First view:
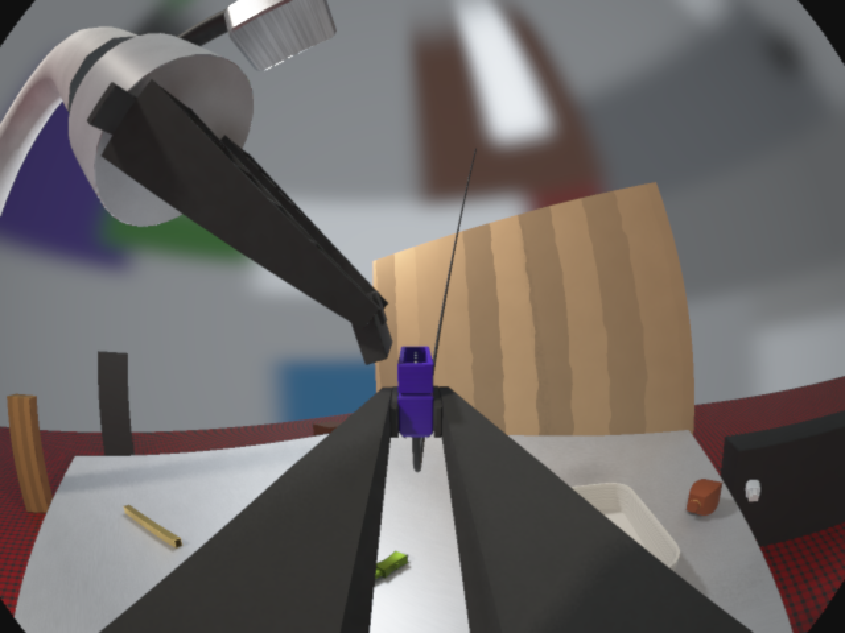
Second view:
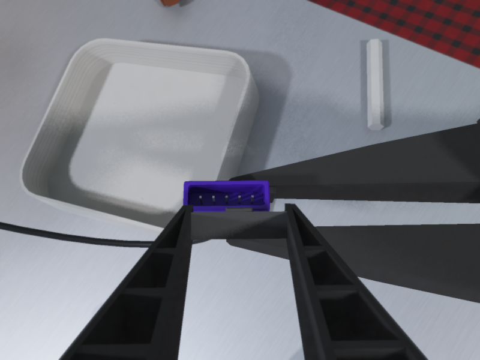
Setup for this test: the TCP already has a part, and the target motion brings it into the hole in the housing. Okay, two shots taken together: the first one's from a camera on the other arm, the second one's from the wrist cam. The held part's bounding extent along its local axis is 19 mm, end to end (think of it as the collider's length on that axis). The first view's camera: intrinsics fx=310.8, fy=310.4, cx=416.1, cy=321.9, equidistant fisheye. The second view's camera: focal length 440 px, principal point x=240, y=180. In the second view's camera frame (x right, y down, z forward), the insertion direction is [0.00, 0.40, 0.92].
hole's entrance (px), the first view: x=415, y=353
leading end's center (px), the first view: x=380, y=352
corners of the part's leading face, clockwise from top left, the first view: x=375, y=347, x=393, y=342, x=387, y=359, x=365, y=365
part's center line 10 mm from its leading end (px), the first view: x=370, y=322
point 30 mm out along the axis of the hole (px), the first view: x=414, y=260
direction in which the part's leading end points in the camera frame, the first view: [0.30, 0.95, 0.12]
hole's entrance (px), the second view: x=226, y=194
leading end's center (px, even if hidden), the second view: x=238, y=226
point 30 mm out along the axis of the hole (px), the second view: x=223, y=151
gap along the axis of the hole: 1.2 mm
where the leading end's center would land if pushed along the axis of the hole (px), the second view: x=238, y=227
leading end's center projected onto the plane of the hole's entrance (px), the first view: x=380, y=356
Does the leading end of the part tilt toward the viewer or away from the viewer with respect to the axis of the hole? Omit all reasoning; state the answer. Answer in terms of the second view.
away
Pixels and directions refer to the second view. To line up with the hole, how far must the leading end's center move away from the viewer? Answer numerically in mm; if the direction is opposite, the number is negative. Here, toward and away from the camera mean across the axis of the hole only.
+11.0
